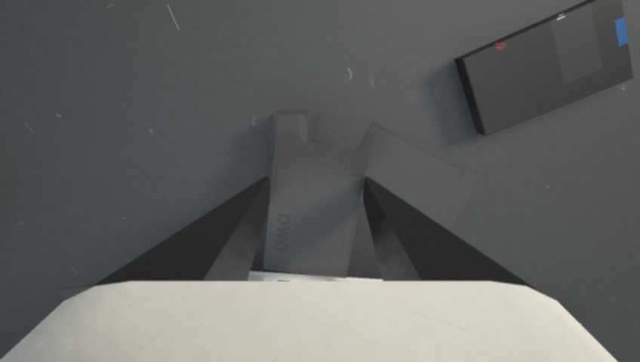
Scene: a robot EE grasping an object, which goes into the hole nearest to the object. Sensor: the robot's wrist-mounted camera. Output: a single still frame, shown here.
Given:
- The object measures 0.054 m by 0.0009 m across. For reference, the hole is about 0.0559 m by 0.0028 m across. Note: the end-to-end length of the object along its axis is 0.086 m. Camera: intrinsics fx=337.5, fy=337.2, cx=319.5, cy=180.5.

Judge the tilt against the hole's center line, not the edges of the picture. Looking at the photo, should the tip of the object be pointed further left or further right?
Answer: It should be pointed further right.
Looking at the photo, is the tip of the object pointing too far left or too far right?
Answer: It's pointing too far left.
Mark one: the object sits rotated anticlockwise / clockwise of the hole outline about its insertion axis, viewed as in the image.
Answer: anticlockwise
